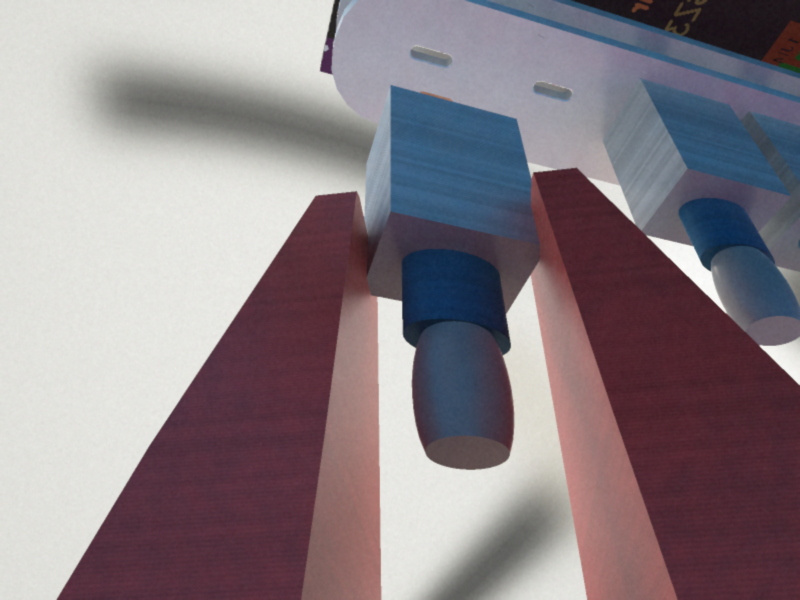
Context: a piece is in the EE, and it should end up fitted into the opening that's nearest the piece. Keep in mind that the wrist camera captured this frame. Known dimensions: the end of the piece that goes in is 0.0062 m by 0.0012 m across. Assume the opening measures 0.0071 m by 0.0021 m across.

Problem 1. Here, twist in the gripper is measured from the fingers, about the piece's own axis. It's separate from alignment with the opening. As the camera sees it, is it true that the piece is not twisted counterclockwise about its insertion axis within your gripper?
Yes
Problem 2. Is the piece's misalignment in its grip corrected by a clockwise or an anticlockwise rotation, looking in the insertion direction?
Anticlockwise
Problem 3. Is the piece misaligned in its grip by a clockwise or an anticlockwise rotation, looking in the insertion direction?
Clockwise
